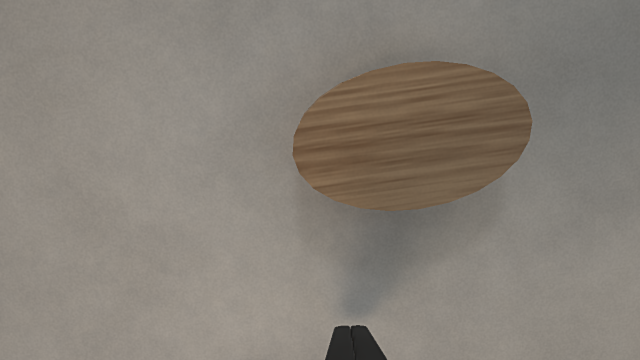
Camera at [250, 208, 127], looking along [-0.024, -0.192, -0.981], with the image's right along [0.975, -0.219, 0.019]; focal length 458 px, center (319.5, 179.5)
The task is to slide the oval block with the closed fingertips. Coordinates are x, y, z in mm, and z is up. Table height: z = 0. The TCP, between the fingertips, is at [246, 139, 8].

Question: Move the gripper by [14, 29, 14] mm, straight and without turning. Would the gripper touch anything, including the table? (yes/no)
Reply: no

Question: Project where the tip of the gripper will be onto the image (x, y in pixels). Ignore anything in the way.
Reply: [385, 244]

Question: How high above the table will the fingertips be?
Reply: 22 mm
